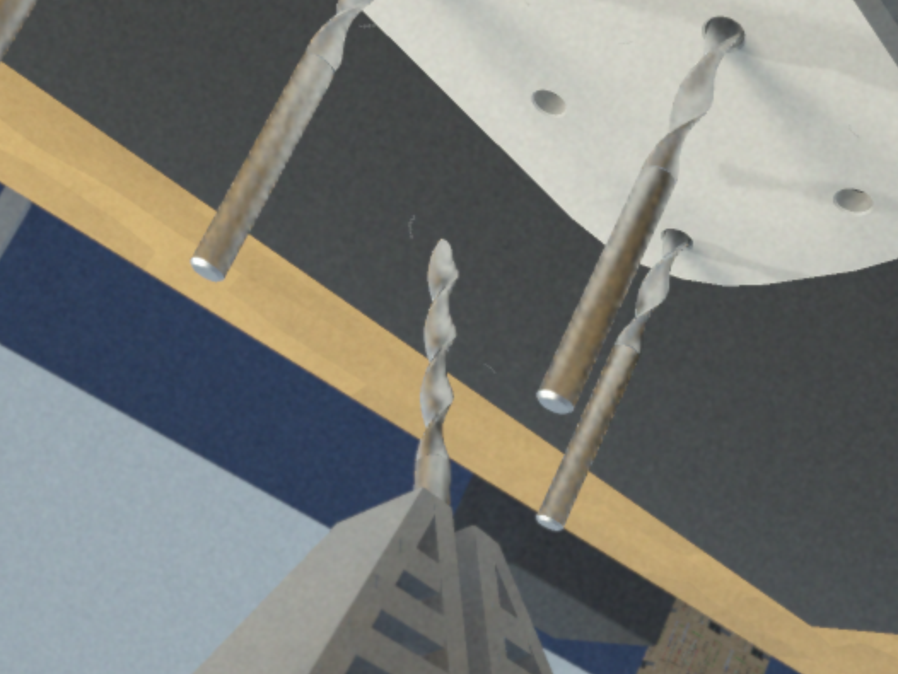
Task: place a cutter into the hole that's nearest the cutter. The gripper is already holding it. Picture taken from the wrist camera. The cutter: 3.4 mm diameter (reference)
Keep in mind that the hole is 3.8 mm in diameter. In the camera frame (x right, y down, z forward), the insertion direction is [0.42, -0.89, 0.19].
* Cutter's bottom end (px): (444, 250)
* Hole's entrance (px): (549, 104)
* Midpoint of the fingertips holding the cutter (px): (418, 534)
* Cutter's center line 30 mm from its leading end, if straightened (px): (327, 486)
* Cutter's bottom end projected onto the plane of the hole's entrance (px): (514, 111)
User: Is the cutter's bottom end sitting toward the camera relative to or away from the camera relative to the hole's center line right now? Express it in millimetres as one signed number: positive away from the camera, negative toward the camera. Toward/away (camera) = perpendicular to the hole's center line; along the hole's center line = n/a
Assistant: 4.2
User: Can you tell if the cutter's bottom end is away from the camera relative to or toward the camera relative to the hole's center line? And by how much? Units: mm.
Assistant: Away, 4.2 mm
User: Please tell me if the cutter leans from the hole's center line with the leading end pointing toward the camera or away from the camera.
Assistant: Away
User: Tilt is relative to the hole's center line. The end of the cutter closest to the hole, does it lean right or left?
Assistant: It leans left.
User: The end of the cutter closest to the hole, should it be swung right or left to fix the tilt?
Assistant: It should be swung right.
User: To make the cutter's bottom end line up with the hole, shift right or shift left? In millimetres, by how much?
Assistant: Right, 3.2 mm
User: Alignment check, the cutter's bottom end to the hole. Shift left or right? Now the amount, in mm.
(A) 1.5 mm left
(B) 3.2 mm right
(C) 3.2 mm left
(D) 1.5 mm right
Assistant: B
